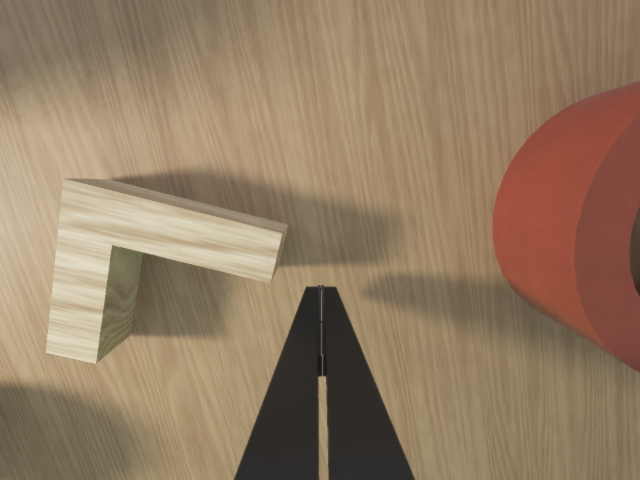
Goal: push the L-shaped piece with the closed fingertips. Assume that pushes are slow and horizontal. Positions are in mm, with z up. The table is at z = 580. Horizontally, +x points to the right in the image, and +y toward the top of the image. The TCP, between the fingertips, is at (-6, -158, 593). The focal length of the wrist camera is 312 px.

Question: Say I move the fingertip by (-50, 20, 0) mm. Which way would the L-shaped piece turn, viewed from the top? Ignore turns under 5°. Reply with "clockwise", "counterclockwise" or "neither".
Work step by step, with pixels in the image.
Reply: The push goes from (321, 294) to (206, 251).
In the image, it goes mostly left.
The center of mass is at (150, 252).
The push's line passes above the center of mass.
Pushing left, above the center of mass, turns it counterclockwise.
Answer: counterclockwise

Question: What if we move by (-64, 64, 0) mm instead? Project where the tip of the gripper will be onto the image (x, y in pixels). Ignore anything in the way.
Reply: (164, 145)

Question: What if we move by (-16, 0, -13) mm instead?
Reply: (288, 284)
